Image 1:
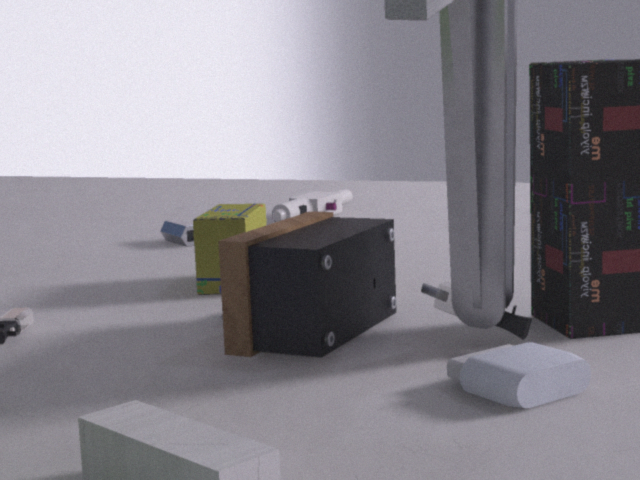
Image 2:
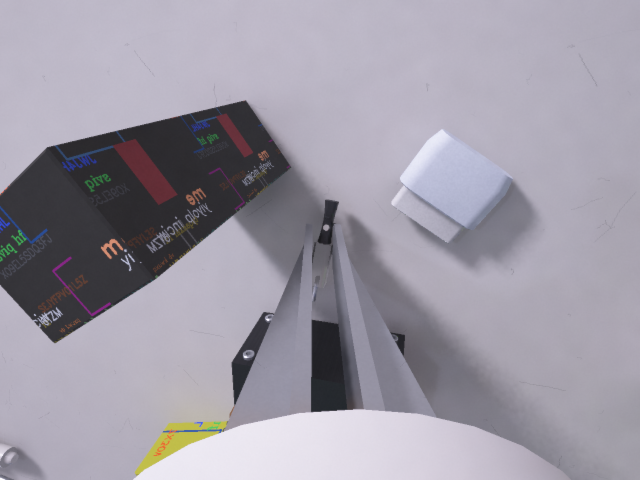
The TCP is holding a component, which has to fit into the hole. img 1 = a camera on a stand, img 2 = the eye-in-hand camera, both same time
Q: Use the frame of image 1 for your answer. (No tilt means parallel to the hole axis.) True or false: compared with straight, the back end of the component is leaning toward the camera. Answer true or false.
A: true

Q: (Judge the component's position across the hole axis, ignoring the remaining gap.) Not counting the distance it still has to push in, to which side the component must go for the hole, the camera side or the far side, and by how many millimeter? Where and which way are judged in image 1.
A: To the far side, 8.1 mm.

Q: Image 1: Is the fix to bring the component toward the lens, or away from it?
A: Away from the lens, 8.1 mm.

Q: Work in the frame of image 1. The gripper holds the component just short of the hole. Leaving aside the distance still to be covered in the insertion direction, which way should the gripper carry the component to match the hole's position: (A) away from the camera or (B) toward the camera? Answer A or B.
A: A

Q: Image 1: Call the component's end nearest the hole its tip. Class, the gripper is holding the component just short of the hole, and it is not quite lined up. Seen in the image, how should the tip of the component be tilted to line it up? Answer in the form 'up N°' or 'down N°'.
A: down 16.8°

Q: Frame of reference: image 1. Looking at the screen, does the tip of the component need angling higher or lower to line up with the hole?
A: Lower
